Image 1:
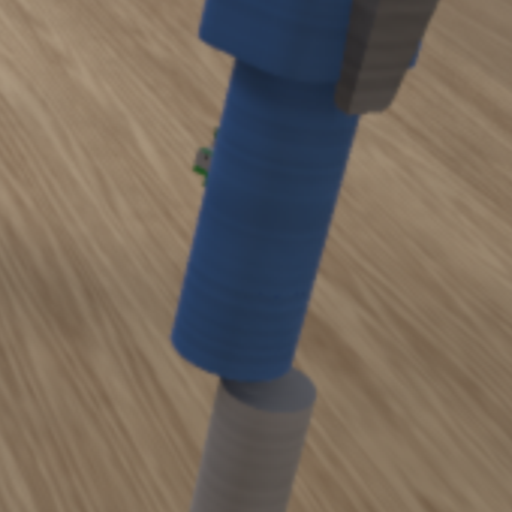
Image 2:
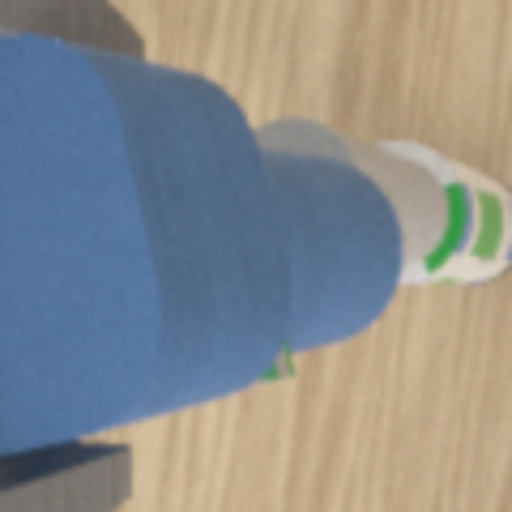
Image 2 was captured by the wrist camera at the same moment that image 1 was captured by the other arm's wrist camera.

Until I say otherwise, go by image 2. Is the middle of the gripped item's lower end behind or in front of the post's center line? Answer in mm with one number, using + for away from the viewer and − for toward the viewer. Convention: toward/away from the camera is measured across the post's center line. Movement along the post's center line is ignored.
-5.1

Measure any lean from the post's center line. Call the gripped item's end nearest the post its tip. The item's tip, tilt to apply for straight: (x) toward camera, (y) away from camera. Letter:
y

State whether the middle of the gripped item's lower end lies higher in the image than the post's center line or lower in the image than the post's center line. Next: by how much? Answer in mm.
lower, 7.2 mm

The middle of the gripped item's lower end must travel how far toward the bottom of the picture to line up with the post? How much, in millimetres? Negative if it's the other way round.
-7.2

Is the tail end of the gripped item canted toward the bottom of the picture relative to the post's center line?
yes

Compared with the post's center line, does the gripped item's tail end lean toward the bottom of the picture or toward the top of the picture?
down
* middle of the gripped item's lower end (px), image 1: (230, 350)
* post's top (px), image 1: (268, 384)
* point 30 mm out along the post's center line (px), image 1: (302, 244)
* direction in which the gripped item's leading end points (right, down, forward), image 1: [-0.13, 0.89, 0.44]
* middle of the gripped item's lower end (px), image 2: (313, 251)
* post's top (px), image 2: (290, 188)
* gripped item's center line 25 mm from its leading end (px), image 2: (236, 255)
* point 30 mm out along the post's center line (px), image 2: (210, 170)
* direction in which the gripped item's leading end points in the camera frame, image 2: [0.30, 0.04, 0.95]
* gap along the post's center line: 3.2 mm
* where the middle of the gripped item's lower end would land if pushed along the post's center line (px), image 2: (320, 252)
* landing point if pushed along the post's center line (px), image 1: (227, 364)
